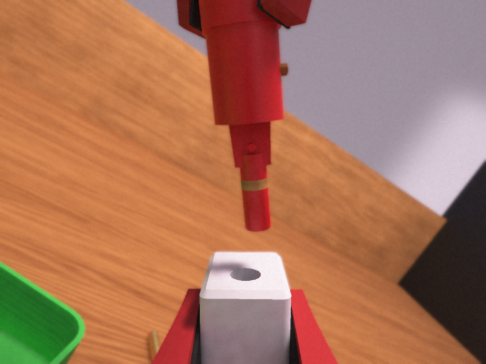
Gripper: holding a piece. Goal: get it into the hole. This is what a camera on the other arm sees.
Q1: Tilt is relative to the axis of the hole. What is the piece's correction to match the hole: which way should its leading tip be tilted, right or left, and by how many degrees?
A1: Left, 5 degrees
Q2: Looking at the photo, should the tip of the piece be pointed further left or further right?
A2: It should be pointed further left.
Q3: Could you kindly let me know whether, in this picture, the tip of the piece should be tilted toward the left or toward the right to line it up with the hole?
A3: The tip should be tilted toward the left.
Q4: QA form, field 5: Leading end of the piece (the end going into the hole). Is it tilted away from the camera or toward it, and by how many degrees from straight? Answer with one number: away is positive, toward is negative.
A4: 5°
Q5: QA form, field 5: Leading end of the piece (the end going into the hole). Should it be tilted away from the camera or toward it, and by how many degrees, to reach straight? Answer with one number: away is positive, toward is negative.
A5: -5°
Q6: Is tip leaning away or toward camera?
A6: away
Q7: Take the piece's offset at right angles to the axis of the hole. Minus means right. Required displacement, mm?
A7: 3.1 mm
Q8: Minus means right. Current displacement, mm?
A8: -3.1 mm
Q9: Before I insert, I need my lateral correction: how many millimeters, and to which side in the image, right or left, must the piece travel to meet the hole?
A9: 3.1 mm, left
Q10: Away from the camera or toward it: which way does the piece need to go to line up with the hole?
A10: toward
